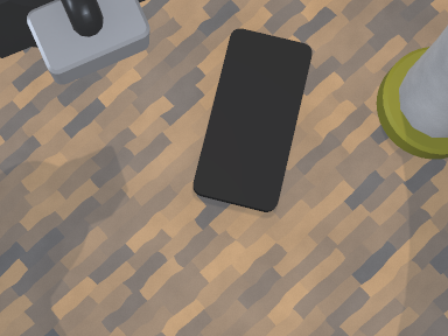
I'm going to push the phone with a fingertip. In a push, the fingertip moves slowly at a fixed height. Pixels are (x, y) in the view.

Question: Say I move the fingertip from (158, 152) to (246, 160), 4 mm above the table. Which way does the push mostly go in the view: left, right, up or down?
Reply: right

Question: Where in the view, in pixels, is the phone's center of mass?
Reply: (253, 118)

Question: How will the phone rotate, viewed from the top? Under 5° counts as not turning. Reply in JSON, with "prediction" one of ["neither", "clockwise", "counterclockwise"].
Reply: {"prediction": "counterclockwise"}
